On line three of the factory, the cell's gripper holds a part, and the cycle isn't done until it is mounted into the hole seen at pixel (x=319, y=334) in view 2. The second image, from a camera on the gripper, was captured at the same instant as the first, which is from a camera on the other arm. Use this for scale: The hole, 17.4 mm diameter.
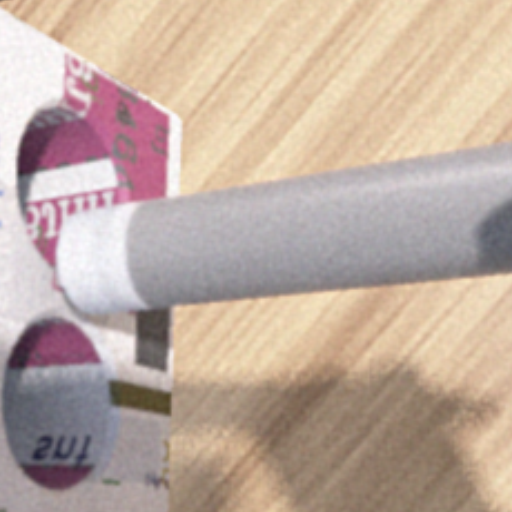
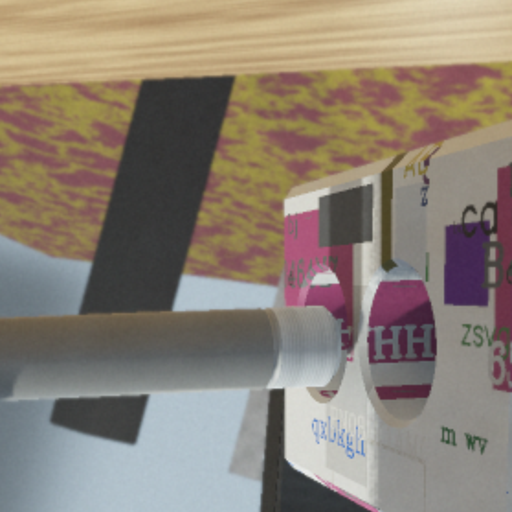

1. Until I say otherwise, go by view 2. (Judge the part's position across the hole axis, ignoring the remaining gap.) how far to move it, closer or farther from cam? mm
farther, 8 mm
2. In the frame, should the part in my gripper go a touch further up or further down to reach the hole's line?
up
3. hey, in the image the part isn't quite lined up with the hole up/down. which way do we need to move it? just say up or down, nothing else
up
